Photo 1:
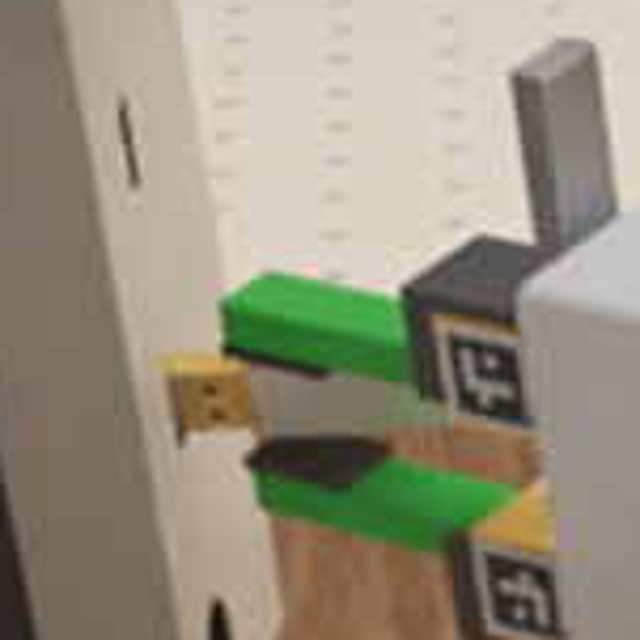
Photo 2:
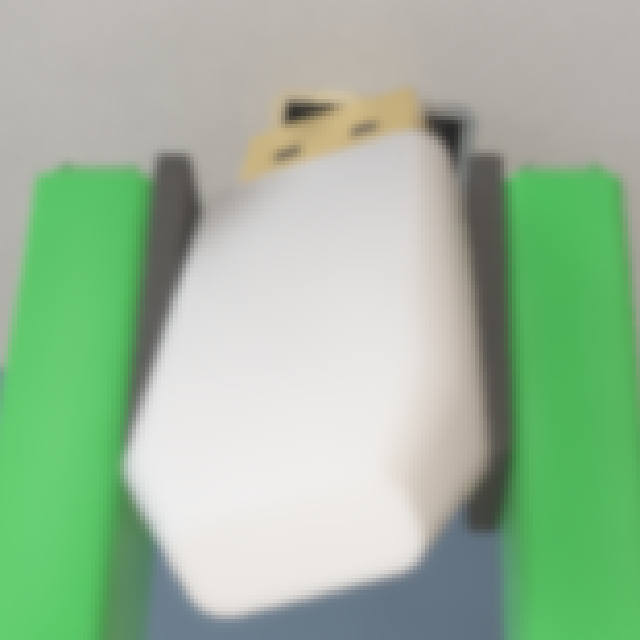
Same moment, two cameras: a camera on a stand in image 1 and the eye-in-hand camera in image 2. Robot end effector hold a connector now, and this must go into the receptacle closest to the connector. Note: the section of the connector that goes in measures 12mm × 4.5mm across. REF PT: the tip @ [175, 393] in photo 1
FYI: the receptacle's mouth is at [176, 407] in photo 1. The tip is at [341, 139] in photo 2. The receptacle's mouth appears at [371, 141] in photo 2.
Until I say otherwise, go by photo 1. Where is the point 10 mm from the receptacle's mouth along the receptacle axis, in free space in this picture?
[244, 403]
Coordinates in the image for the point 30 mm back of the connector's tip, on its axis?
[380, 381]
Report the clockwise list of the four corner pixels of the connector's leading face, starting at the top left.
[167, 353], [185, 411], [183, 433], [164, 375]
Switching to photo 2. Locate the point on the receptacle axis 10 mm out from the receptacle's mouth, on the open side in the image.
[368, 202]
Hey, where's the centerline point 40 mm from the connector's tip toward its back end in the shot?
[305, 472]
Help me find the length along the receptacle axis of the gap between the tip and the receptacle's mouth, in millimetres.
0.2 mm
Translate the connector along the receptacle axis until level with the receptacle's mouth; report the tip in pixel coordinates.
[341, 138]
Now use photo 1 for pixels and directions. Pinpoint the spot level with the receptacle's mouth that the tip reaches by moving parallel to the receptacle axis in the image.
[173, 393]
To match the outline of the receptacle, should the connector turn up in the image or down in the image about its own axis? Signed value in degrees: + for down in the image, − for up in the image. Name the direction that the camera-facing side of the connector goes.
-25
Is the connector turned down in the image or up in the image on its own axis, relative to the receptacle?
Down
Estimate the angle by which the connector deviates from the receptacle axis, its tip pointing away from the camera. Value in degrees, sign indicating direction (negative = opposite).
-1
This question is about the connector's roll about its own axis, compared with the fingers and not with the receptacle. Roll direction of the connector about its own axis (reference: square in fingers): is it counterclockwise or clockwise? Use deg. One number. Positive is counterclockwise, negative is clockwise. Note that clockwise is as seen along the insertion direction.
19
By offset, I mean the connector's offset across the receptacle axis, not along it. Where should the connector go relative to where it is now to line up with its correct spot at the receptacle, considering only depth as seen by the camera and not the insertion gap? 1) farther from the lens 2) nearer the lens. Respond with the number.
1
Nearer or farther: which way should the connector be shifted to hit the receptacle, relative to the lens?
Farther
